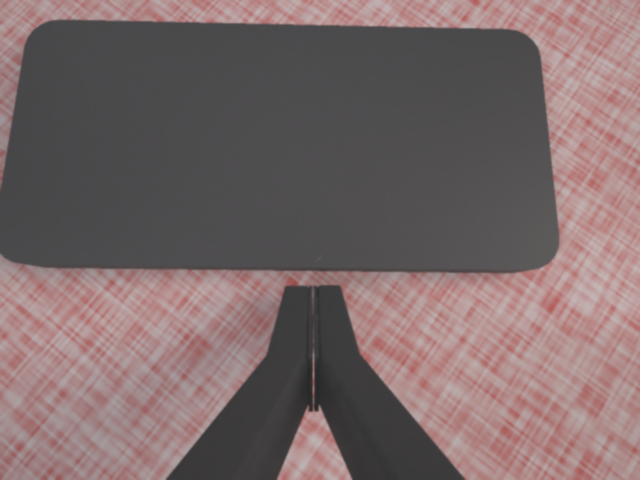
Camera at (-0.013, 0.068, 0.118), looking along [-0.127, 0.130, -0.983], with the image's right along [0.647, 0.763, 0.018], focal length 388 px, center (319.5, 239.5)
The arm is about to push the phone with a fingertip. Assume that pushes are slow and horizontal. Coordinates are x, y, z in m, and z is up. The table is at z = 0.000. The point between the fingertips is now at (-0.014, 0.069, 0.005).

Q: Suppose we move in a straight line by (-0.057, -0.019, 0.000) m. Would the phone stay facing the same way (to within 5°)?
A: No
